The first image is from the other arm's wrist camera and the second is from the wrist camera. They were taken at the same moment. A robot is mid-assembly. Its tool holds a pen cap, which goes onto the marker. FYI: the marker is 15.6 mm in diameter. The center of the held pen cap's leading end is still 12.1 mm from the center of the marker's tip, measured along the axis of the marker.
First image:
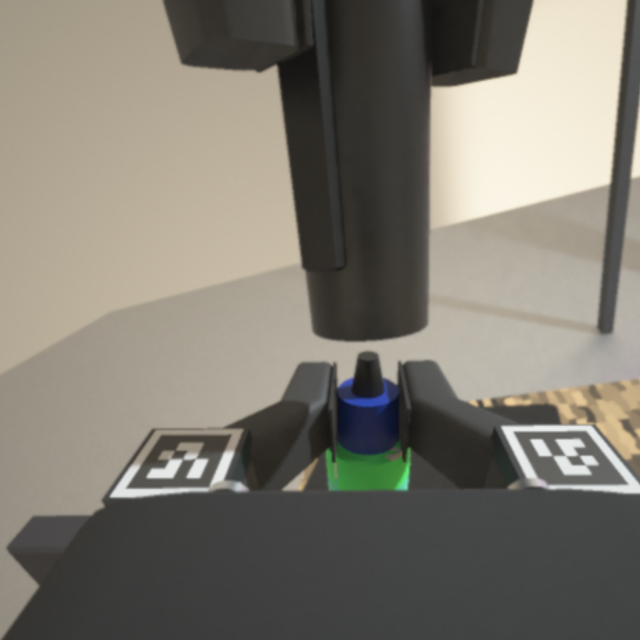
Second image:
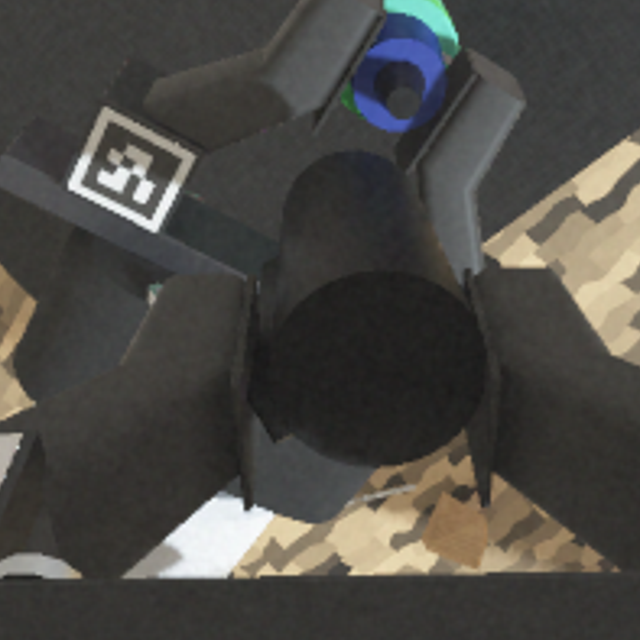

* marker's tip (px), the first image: (368, 355)
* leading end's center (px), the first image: (369, 326)
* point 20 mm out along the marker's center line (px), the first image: (368, 258)
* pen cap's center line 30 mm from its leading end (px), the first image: (357, 104)
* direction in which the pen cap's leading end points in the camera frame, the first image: [0.07, 0.90, 0.42]
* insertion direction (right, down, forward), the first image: [0.02, 0.84, 0.55]
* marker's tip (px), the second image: (403, 103)
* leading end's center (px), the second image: (351, 219)
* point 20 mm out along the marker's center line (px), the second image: (414, 153)
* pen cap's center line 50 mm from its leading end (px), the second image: (378, 373)
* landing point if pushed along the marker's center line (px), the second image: (350, 186)
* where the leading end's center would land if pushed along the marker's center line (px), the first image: (369, 389)
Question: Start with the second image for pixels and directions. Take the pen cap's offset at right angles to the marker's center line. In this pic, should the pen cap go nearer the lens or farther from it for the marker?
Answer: Nearer
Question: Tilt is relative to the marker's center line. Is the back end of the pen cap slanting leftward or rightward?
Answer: It slants rightward.
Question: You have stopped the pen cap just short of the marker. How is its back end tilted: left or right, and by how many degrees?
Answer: Right, 3°
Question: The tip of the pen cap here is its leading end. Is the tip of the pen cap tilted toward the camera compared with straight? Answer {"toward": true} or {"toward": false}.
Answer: {"toward": false}
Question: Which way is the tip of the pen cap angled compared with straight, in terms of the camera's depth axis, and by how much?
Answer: Away from the camera, 8°
